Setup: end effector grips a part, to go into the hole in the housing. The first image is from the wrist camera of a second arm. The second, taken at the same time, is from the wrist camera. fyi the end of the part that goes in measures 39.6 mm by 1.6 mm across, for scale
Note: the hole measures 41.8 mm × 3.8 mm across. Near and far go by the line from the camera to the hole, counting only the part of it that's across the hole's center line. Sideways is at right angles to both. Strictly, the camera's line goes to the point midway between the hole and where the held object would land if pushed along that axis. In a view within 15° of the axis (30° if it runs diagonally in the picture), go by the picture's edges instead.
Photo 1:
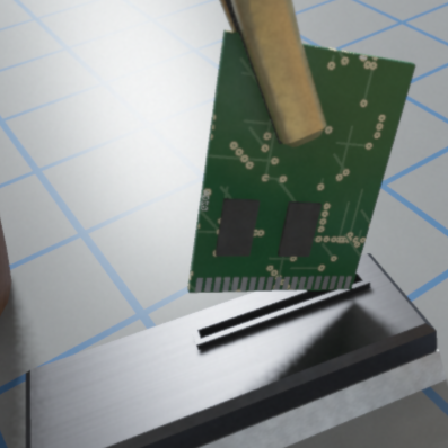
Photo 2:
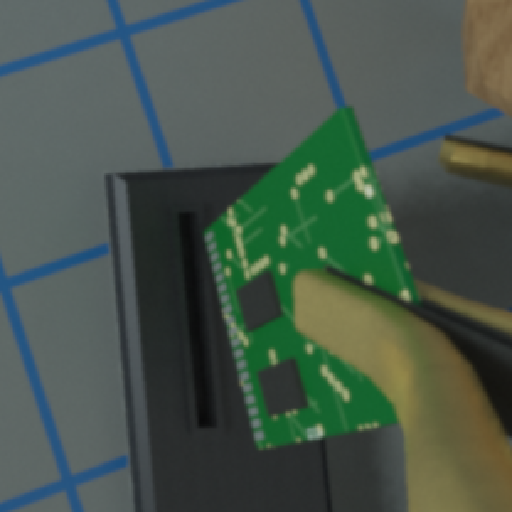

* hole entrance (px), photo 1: [282, 304]
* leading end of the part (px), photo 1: [274, 289]
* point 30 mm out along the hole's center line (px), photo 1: [258, 198]
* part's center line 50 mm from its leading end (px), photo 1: [321, 73]
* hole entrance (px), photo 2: [197, 319]
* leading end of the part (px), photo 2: [233, 334]
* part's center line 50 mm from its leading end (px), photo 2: [375, 257]
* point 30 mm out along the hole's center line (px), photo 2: [270, 350]
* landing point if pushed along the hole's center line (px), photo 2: [216, 326]
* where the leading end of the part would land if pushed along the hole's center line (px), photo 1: [280, 315]
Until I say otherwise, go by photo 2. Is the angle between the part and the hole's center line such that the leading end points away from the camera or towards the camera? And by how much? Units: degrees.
away, 10°
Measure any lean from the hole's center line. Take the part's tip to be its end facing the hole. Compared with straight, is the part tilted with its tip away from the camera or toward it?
It's tilted with its tip away from the camera.
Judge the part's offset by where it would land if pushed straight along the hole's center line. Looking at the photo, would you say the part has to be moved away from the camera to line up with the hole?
No
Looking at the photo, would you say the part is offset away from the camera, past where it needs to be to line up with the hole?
Yes
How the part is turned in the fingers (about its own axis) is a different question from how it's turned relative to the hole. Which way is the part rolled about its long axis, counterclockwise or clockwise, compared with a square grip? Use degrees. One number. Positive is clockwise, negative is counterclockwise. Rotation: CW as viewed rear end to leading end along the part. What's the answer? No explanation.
0
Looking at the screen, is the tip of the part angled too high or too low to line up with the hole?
Too low
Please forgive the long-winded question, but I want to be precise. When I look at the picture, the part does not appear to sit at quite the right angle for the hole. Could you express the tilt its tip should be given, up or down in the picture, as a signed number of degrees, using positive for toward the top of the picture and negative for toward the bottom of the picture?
+19°
